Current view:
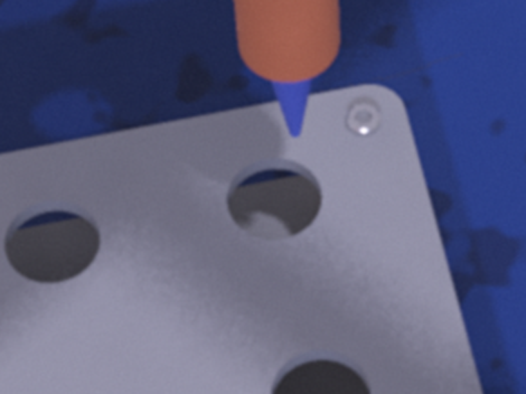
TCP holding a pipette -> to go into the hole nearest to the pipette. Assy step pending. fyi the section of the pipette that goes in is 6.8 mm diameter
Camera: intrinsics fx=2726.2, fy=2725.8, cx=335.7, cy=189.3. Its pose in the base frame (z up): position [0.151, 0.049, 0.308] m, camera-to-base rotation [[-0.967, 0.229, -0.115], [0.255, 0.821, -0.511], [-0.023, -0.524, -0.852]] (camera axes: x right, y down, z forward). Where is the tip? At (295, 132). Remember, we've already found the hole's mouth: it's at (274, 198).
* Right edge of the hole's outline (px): (322, 194)
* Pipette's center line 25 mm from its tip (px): (287, 11)
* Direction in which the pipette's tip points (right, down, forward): [0.02, 0.52, 0.85]
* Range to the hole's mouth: 33.7 cm
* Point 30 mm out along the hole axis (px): (263, 61)
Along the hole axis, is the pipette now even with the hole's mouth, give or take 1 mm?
No
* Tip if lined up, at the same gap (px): (270, 145)
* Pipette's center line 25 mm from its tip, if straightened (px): (287, 11)
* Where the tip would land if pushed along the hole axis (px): (298, 185)
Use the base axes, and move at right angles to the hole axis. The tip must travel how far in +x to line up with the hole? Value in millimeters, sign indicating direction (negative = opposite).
3.3
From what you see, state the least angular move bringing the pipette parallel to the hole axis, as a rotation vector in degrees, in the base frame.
[0, 0, 0]
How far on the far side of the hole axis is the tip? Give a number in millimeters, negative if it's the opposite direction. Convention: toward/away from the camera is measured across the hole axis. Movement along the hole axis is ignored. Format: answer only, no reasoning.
1.6
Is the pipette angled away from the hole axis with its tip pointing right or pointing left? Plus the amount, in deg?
0.0 deg
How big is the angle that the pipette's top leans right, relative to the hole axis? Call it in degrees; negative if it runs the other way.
0.0
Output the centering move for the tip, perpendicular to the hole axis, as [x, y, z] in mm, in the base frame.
[3.3, 1.0, 0.0]
